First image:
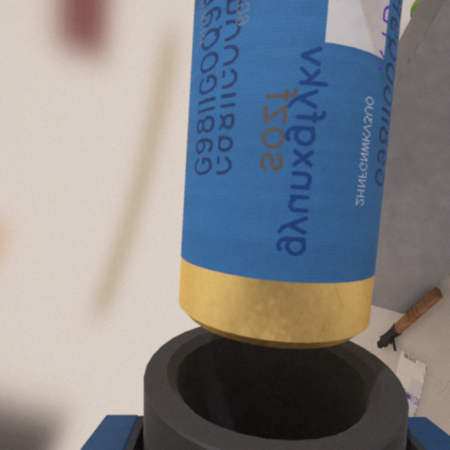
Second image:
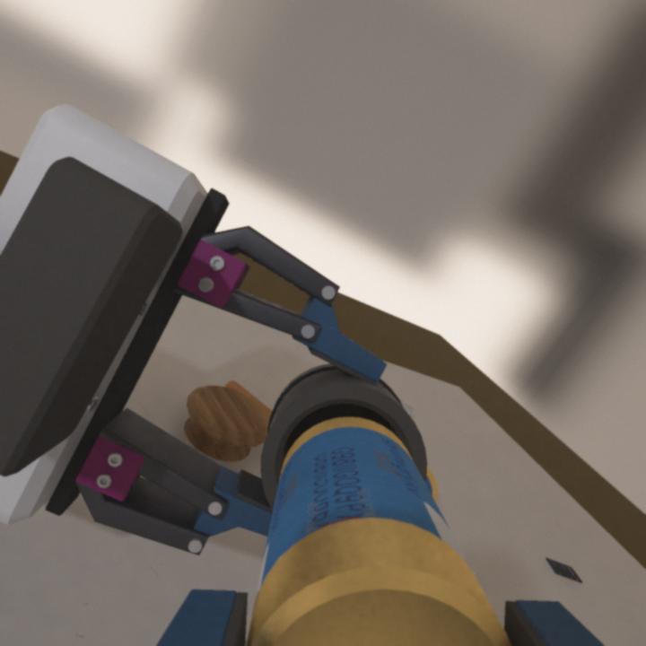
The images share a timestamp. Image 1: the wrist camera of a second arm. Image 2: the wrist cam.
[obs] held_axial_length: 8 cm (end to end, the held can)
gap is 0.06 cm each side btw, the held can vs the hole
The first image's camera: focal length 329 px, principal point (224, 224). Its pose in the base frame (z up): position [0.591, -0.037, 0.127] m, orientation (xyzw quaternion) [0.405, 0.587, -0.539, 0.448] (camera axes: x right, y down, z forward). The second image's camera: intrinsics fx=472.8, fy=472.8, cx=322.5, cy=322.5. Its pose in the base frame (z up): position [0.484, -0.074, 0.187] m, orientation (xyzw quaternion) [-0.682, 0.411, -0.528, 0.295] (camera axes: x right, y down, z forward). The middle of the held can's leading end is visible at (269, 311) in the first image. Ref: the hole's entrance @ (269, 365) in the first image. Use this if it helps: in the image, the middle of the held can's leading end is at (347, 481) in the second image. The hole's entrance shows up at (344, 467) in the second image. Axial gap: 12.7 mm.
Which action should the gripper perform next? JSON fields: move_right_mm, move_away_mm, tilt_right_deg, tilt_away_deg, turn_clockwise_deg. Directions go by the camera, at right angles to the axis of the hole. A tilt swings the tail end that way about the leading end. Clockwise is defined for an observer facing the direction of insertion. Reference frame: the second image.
{"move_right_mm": -0.3, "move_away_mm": 0.1, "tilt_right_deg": 1, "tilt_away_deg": -2, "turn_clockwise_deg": 0}
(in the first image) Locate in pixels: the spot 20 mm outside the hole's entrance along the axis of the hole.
(272, 280)
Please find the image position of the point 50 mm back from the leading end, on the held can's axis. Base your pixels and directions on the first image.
(287, 84)
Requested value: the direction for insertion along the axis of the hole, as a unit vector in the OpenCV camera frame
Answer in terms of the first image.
[-0.02, 1.00, 0.09]
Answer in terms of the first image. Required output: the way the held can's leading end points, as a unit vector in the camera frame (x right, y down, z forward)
[-0.06, 0.99, 0.08]
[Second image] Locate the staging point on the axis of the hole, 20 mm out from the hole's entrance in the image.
(348, 490)
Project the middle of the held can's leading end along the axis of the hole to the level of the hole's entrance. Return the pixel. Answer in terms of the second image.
(345, 467)
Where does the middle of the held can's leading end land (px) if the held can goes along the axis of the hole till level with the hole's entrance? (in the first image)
(267, 364)
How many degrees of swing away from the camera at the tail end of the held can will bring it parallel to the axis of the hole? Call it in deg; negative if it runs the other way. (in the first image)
-1
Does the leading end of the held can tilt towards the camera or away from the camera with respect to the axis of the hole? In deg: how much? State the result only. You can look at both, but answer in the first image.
Towards, 1°
